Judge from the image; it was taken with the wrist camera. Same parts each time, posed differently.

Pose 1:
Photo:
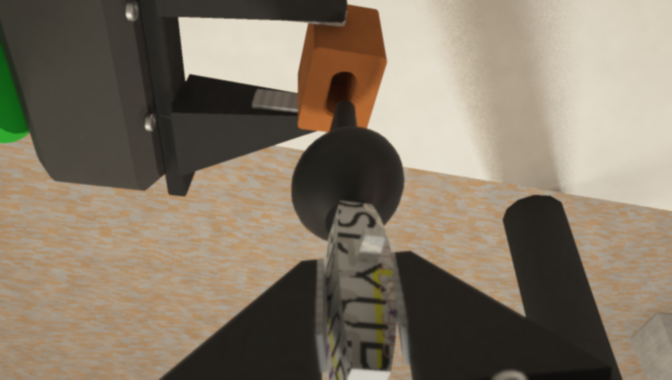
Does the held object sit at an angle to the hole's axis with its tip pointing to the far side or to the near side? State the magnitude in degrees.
0°
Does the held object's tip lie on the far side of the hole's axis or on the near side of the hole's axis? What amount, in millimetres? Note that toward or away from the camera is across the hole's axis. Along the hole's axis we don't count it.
far side, 0.1 mm
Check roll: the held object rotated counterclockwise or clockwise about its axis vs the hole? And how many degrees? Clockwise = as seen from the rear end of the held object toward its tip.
0°

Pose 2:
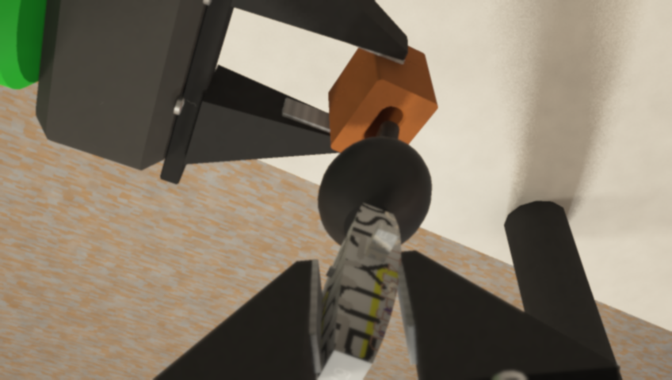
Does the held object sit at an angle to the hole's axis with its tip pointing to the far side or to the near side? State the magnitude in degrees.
far side, 9°
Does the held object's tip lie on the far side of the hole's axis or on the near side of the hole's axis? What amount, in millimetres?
near side, 3.2 mm
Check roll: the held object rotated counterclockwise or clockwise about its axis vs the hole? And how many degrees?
counterclockwise, 10°
